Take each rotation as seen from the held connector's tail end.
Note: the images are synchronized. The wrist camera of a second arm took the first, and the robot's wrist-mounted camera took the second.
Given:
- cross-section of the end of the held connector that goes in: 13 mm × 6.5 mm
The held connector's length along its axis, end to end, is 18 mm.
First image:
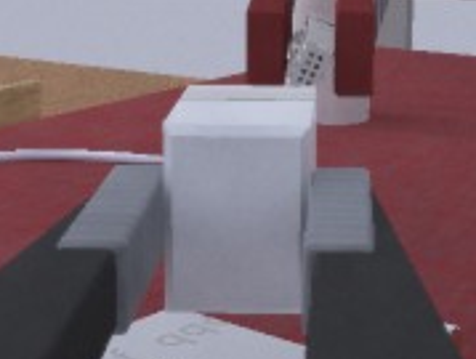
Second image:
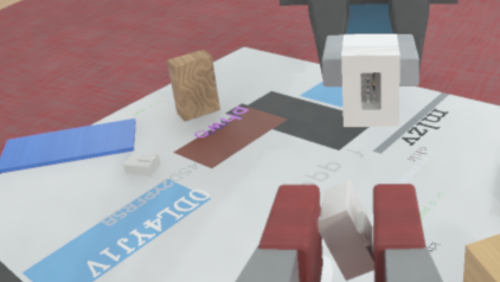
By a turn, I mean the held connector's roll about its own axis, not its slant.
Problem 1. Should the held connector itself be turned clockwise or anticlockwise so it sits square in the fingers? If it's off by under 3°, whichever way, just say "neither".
clockwise
